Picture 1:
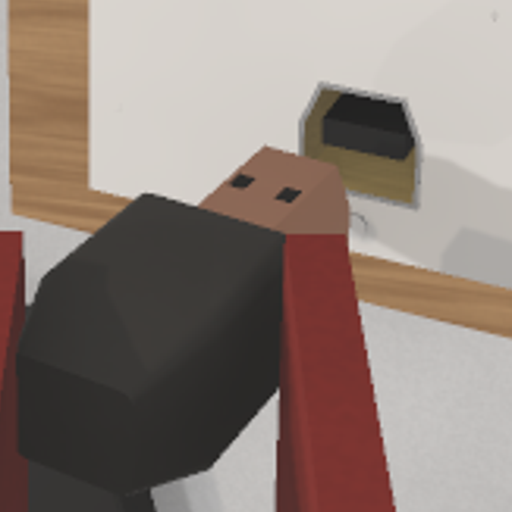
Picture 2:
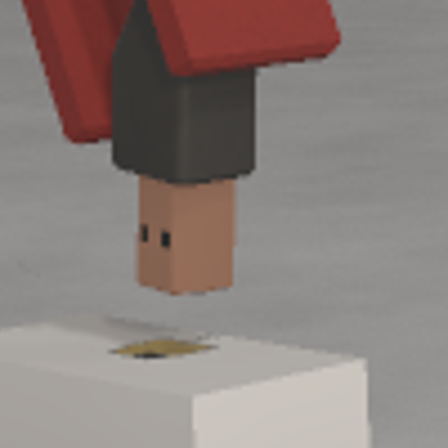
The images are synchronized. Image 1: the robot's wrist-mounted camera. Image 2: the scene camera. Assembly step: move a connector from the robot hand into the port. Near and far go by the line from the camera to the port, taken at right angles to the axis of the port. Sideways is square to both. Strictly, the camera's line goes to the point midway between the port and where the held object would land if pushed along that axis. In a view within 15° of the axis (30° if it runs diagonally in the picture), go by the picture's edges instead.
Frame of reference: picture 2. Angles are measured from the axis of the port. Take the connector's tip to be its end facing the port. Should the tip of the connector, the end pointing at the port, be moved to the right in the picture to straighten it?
Yes
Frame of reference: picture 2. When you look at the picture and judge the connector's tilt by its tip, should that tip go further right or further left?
The tip should go further right.
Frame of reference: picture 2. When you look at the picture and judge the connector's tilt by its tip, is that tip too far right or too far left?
The tip is too far left.
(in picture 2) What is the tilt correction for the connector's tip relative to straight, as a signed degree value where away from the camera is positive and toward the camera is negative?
-5°
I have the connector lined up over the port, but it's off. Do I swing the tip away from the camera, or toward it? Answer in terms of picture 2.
Toward the camera.
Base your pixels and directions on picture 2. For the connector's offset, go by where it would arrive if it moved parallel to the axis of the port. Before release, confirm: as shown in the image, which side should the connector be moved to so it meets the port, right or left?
Left
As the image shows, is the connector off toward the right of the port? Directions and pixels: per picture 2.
Yes
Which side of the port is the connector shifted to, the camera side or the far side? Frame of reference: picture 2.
The camera side, 0.6 mm.
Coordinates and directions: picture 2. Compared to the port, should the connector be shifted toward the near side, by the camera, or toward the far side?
Toward the far side, 0.6 mm.
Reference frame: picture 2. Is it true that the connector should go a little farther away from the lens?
Yes
